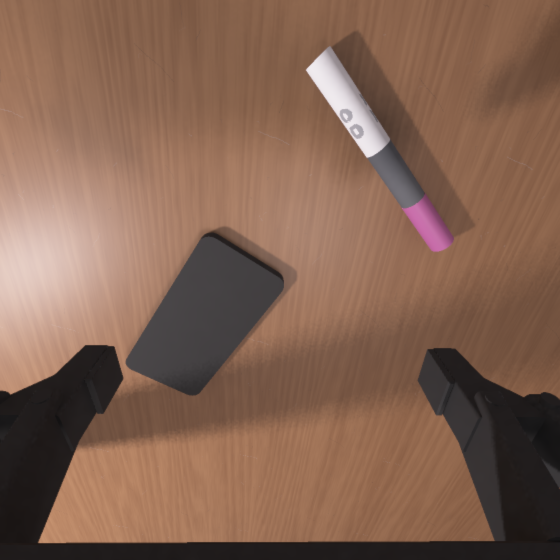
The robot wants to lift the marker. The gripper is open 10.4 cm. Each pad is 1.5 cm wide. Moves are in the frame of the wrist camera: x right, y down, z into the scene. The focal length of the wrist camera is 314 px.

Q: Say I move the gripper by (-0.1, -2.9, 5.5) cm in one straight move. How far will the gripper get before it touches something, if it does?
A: All the way

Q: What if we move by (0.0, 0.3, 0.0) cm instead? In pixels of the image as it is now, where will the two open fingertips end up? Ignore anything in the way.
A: (119, 372) and (421, 374)

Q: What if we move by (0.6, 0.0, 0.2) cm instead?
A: (141, 360) and (436, 362)

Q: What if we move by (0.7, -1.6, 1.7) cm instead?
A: (159, 310) and (419, 312)

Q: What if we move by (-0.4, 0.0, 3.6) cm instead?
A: (151, 341) and (377, 343)
